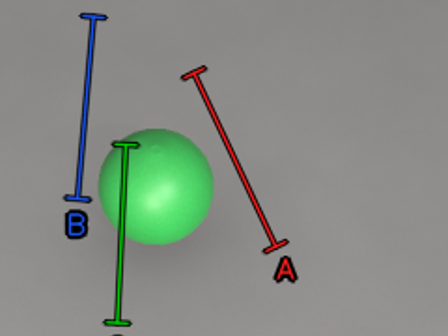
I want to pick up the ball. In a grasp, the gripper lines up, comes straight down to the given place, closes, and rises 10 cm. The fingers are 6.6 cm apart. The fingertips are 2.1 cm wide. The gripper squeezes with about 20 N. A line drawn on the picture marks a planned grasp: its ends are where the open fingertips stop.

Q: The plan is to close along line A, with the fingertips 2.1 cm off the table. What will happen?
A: A finger catches its edge, and pushes it aside.
